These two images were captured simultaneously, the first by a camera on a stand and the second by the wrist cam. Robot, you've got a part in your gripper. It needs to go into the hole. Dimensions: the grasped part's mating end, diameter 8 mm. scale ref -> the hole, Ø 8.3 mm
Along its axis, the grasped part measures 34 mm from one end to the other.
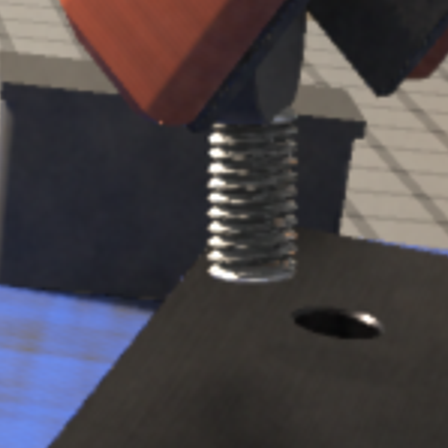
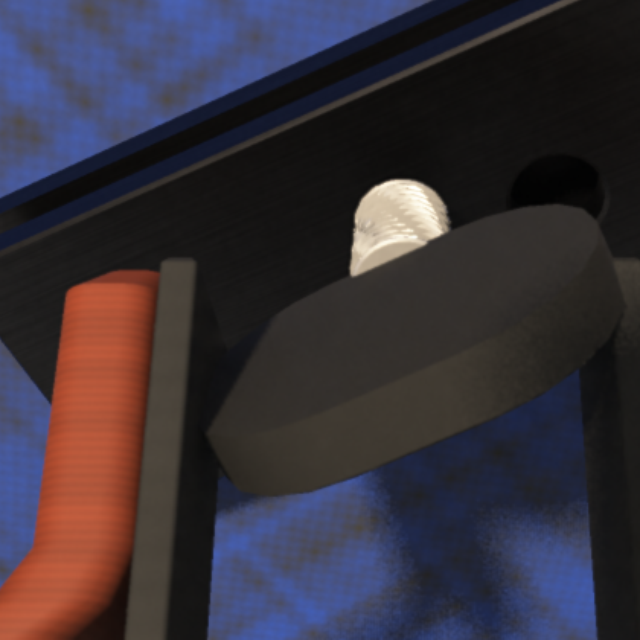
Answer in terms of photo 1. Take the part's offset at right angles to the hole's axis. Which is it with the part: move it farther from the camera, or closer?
Move it farther from the camera, 10.8 mm.

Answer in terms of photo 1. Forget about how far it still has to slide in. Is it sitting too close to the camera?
Yes

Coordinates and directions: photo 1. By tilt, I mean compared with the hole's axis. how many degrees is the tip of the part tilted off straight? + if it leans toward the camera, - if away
+6°

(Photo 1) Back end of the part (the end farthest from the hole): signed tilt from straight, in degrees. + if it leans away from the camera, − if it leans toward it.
6°

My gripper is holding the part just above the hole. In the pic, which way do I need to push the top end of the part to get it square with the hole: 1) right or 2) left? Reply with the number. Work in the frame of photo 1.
1

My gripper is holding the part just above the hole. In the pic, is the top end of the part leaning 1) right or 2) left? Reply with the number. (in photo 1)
2
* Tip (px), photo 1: (252,275)
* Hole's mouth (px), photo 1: (337,322)
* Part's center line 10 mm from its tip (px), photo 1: (253,161)
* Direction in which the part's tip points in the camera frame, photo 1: [-0.01, 0.94, 0.35]
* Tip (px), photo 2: (402,223)
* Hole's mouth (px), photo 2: (557,199)
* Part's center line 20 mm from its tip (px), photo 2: (404,320)
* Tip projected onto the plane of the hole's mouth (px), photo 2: (402,186)
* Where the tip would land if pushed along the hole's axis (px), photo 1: (242,345)
